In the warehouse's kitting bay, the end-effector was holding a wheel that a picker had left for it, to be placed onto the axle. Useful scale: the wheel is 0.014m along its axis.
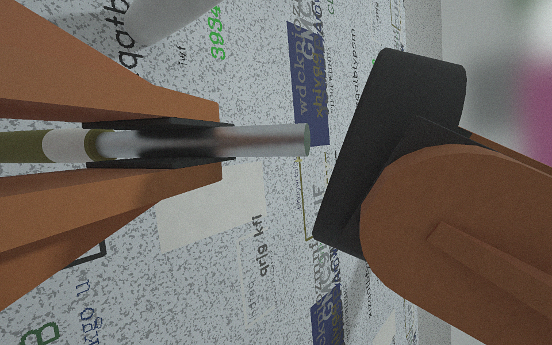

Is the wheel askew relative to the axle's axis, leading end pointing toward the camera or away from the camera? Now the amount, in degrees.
1 degree toward
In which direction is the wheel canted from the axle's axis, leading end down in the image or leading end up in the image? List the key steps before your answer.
Leading end at (344, 148)
10 mm back along its center line: (388, 162)
If it were straight, that would be at (391, 147)
The difference has a component of 15.4 px down in the image
At about 4.54 px/mm, that's 15.4 / 4.54 = 3.4 mm
Its rear end leans asin(3.4 / 10) = 20° that way, so its leading end points up in the image
Answer: Up
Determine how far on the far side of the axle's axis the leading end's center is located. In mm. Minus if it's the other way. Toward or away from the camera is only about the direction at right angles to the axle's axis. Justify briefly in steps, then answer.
Leading end at (344, 148), axle at (307, 139)
Gap along the axis ≈ 7.3 mm
Pushed straight on, it lands at (313, 148)
Its miss has a component of 6.0 px away from the camera
Scale that way ≈ 0.8 px/mm
Offset = 6.0 / 0.8 = 7.5 mm
Answer: +7.5
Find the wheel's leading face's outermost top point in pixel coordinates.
(380, 52)
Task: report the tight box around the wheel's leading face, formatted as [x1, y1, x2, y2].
[310, 46, 381, 237]
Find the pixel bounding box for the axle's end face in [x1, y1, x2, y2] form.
[304, 123, 310, 156]
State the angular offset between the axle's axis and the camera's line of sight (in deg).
79
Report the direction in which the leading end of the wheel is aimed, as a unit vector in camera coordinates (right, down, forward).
[-0.91, -0.34, 0.23]
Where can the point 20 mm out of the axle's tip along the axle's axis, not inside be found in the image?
(412, 137)
